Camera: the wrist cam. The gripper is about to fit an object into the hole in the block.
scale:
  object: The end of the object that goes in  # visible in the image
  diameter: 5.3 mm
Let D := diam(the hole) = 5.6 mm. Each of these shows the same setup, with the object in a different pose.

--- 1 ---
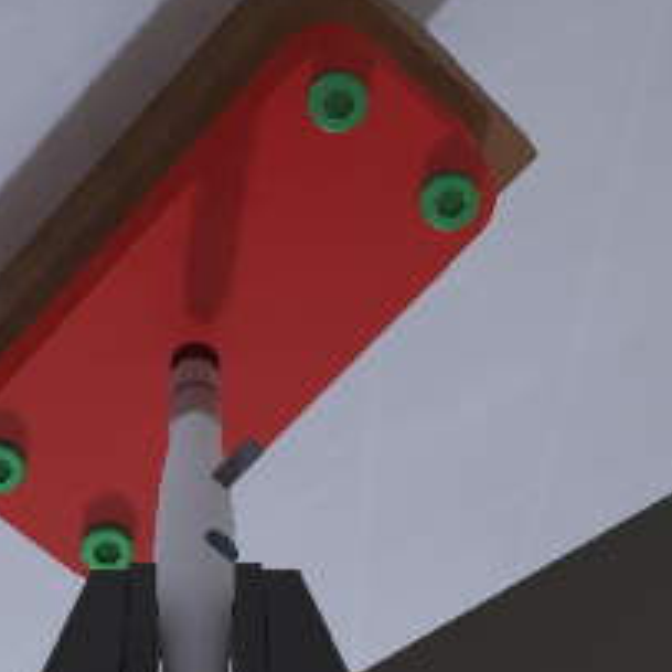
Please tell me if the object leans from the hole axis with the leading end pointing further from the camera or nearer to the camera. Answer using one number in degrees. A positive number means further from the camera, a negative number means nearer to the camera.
0
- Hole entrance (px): [195, 365]
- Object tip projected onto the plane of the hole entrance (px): [195, 365]
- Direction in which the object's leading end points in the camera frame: [0.00, -0.42, 0.91]

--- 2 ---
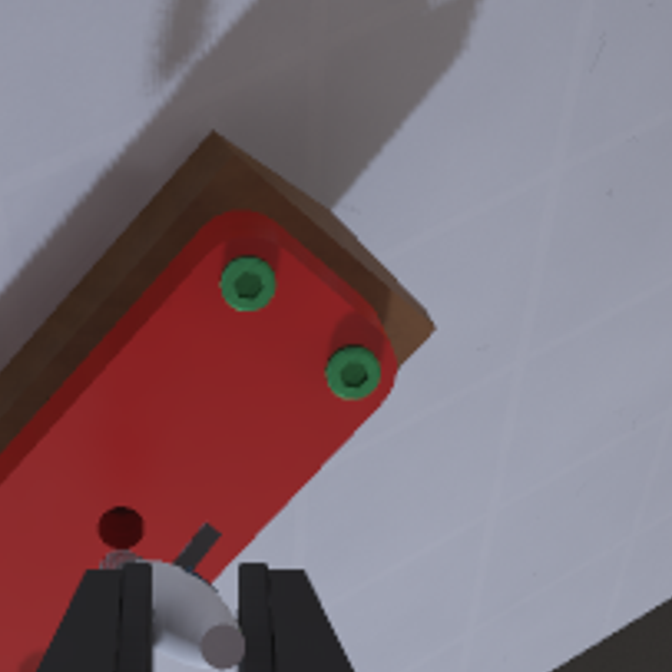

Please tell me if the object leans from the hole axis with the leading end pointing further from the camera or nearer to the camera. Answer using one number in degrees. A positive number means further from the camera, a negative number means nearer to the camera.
20
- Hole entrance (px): [121, 528]
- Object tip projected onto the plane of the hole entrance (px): [121, 528]
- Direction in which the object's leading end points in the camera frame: [-0.16, 0.01, 0.99]

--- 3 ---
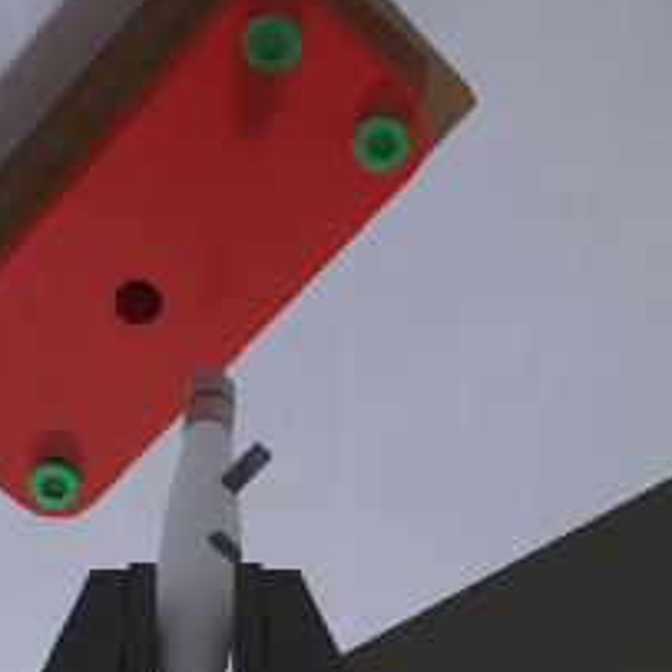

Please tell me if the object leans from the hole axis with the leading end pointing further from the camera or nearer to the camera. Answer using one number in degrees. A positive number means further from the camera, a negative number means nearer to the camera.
1
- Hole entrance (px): [137, 302]
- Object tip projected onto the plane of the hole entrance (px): [213, 348]
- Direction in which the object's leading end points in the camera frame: [0.03, -0.39, 0.92]

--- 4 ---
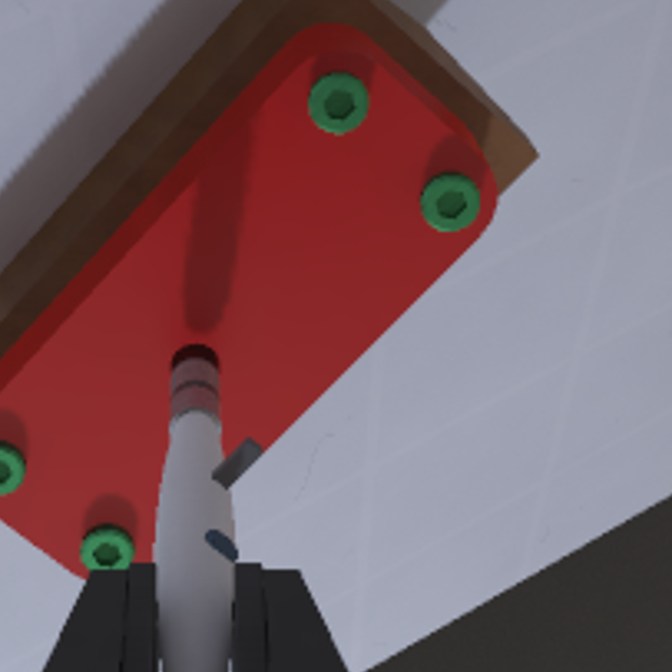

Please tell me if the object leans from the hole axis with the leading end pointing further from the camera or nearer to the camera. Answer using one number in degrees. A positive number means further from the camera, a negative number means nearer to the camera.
0
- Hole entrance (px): [195, 366]
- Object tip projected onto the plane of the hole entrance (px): [195, 366]
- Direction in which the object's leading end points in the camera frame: [0.00, -0.42, 0.91]

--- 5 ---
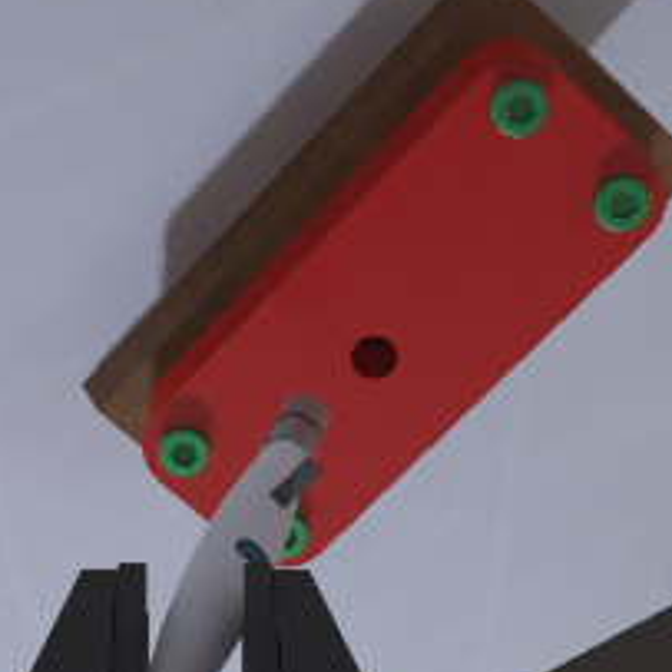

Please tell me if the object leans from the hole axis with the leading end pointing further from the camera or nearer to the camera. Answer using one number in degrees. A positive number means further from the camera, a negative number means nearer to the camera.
3
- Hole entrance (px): [374, 357]
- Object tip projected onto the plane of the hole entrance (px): [305, 361]
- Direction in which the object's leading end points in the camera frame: [0.22, -0.34, 0.91]

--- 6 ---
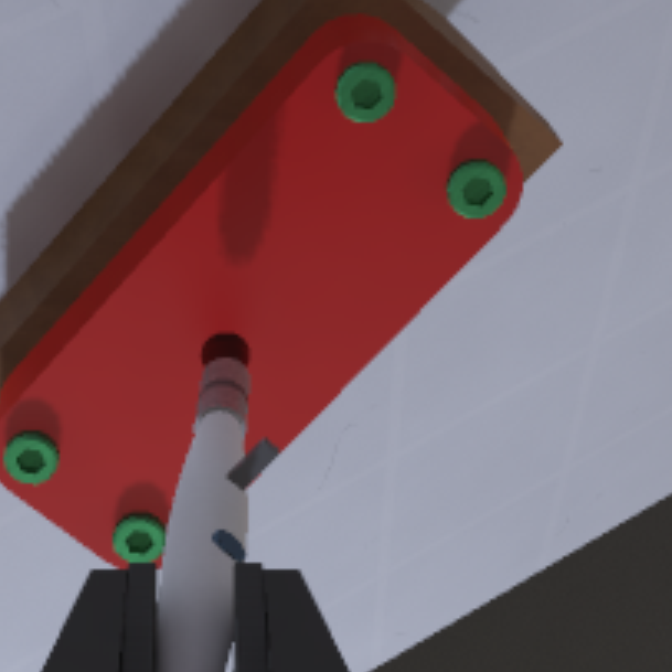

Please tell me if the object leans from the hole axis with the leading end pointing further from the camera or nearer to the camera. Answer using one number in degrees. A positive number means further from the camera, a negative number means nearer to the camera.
0
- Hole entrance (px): [225, 355]
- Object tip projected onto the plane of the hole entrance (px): [225, 355]
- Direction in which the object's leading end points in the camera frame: [0.07, -0.42, 0.91]

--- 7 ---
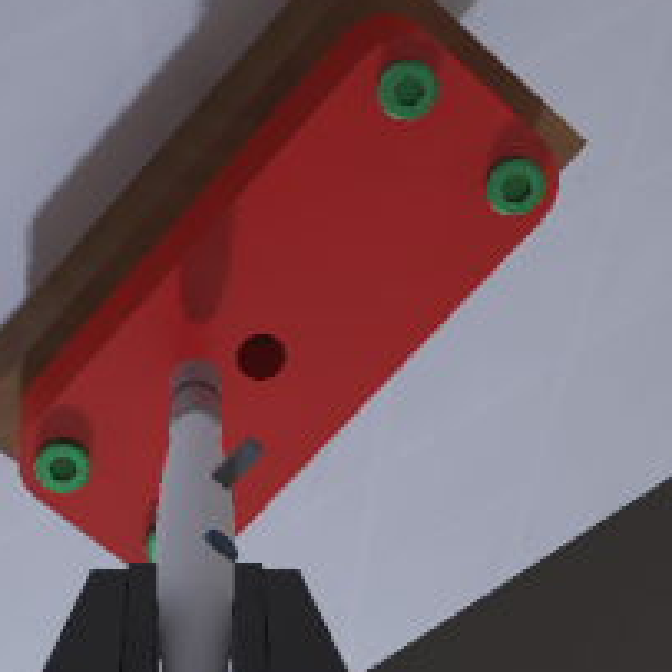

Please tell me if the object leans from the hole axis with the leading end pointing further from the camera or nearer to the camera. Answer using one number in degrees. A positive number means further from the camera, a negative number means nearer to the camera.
0
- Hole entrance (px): [261, 357]
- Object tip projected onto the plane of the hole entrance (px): [193, 365]
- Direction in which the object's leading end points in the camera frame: [0.00, -0.42, 0.91]

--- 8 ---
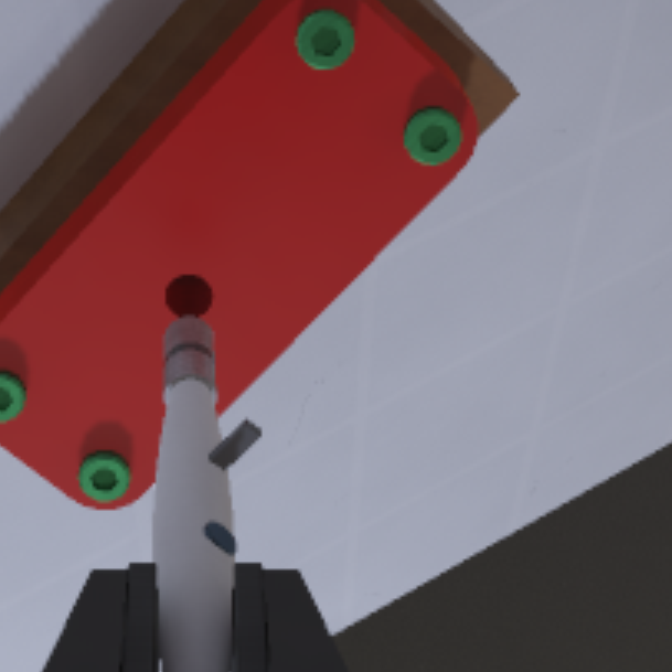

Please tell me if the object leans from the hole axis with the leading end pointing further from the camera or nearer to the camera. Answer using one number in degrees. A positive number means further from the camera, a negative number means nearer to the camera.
-5
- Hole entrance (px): [188, 296]
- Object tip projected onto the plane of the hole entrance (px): [189, 287]
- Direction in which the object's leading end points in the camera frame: [-0.01, -0.51, 0.86]
